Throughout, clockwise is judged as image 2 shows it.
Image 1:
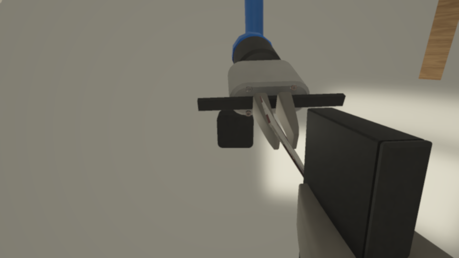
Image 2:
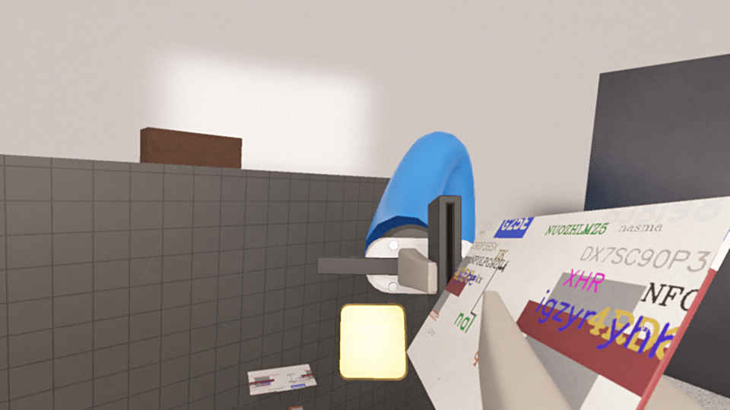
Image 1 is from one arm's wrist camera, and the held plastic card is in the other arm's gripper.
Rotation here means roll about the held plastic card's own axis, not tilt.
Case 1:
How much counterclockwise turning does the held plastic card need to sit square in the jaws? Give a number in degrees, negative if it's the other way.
32
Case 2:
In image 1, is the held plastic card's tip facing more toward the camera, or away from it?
toward
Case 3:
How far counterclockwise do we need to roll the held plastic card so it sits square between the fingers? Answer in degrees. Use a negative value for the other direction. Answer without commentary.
32
